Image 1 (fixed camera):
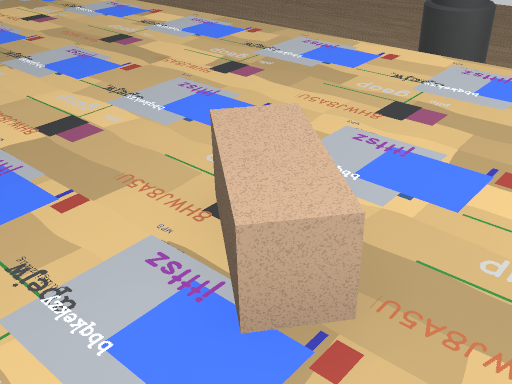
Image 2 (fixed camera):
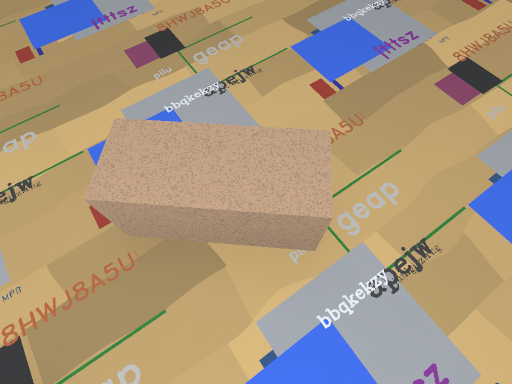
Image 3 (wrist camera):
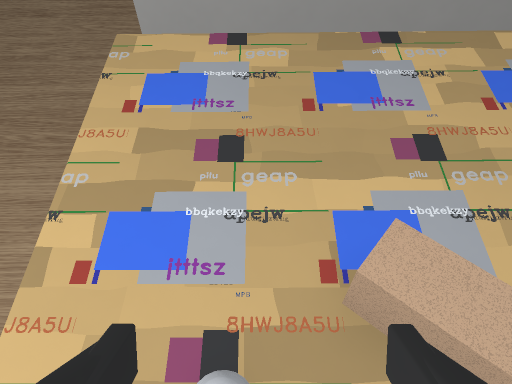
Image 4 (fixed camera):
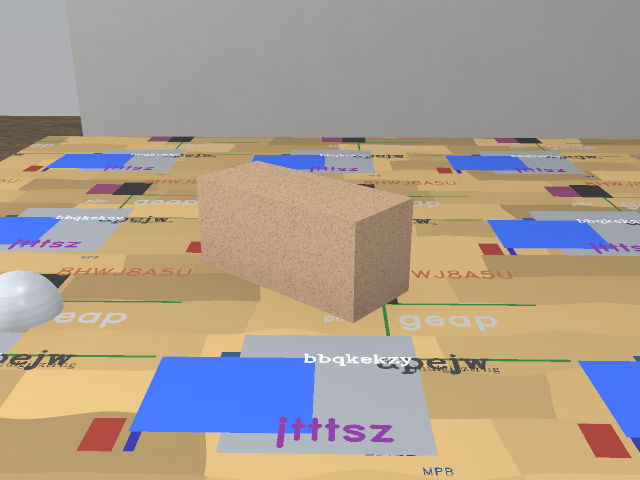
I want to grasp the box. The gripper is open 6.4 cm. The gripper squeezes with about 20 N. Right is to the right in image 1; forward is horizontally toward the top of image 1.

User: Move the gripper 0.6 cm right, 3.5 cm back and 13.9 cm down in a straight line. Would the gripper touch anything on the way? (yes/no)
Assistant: no
